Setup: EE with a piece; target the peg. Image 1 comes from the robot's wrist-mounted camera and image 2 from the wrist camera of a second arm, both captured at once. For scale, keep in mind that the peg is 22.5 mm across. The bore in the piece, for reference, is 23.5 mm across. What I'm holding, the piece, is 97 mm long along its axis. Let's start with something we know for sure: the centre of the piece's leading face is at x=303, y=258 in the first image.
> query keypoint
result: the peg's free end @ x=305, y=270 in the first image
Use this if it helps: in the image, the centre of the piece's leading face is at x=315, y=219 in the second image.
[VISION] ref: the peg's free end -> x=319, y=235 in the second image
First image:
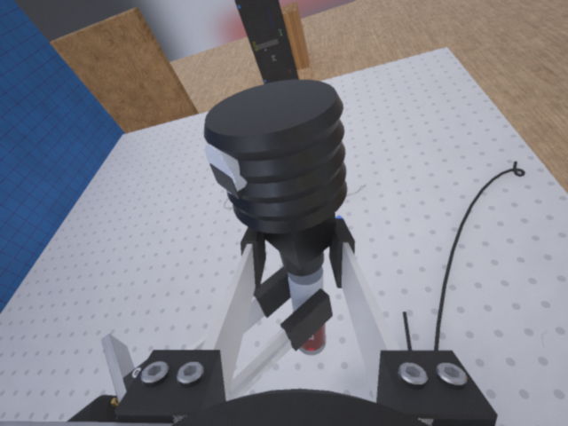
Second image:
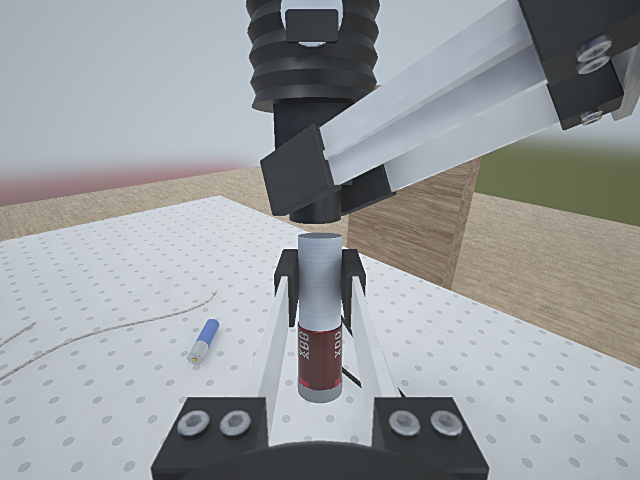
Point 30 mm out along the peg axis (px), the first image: x=302, y=235
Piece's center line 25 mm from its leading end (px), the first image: x=297, y=230
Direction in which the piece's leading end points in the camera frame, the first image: [0.18, 0.74, 0.65]
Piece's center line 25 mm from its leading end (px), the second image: x=314, y=168
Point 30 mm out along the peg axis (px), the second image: x=319, y=175
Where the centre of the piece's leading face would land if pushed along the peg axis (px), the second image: x=315, y=235
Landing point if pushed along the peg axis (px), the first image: x=303, y=267

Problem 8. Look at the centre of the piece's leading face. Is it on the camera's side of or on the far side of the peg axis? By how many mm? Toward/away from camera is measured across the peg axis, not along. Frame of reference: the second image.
1.1 mm to the far side

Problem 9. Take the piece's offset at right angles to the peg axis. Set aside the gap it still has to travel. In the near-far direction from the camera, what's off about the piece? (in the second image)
It's too far from the camera.

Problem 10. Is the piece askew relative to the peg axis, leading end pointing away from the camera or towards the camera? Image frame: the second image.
Away

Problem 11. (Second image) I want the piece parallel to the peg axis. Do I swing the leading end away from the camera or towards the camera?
Towards
